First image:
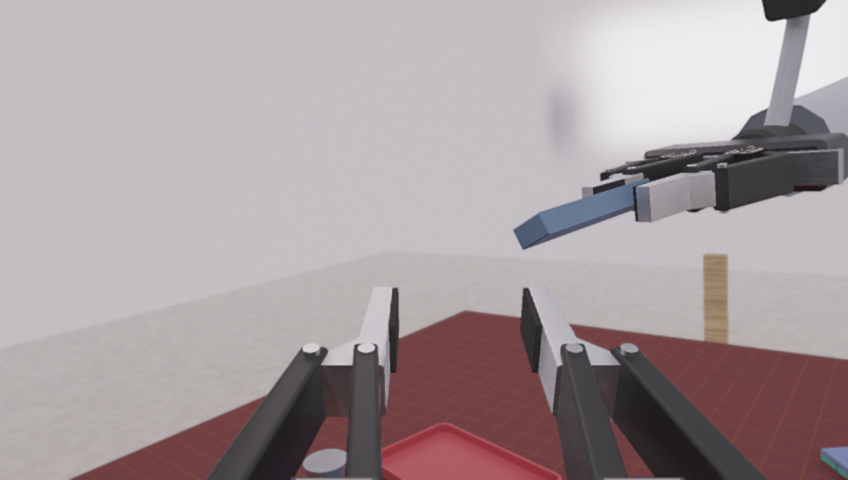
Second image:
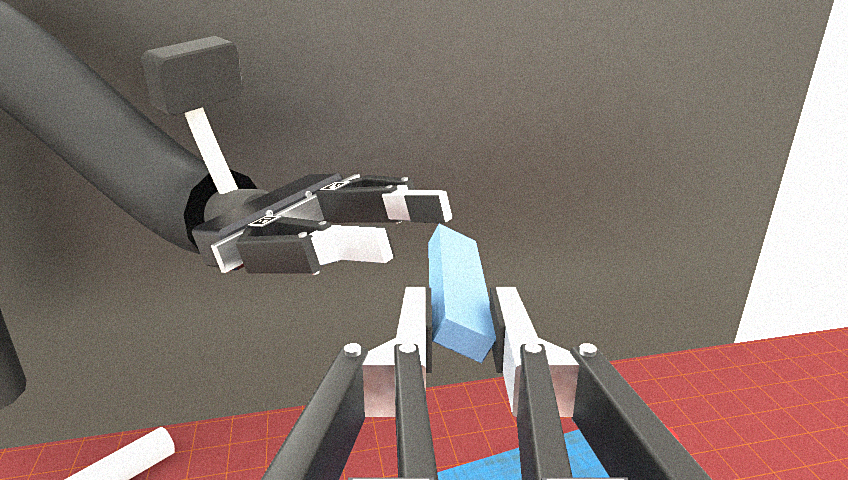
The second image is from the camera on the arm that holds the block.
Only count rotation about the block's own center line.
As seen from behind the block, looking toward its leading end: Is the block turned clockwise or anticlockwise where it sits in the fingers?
Clockwise
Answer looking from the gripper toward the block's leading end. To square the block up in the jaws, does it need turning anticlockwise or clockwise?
Anticlockwise
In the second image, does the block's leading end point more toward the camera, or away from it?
Away
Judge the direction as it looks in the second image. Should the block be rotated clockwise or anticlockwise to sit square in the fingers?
Anticlockwise
